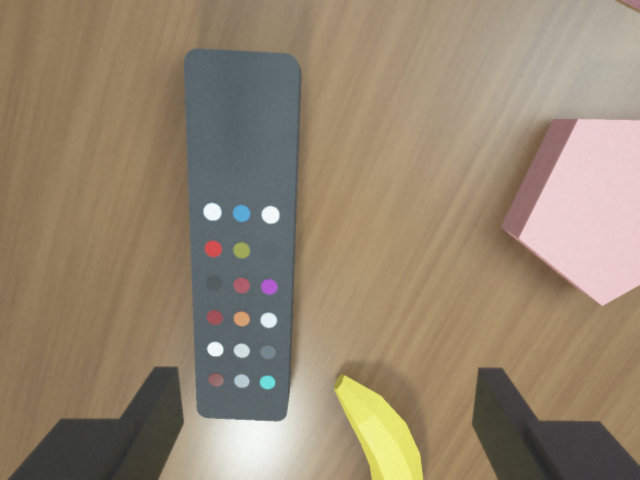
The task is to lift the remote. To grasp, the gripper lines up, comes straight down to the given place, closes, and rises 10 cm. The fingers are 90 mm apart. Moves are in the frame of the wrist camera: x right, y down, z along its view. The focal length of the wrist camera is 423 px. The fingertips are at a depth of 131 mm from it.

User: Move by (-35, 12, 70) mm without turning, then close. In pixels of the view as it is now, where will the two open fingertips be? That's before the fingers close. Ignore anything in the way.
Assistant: (157, 366) and (346, 366)

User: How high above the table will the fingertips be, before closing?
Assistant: 12 mm

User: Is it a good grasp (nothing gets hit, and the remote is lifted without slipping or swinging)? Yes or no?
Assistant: Yes

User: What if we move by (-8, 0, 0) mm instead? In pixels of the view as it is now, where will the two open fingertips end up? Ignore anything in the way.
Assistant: (157, 393) and (448, 394)

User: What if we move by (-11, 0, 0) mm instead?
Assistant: (146, 393) and (437, 394)

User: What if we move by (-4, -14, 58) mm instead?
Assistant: (214, 314) and (416, 314)

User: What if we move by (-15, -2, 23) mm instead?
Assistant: (161, 365) and (409, 365)

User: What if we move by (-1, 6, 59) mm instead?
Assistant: (222, 359) and (423, 359)

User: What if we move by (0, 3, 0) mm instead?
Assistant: (182, 402) and (473, 403)
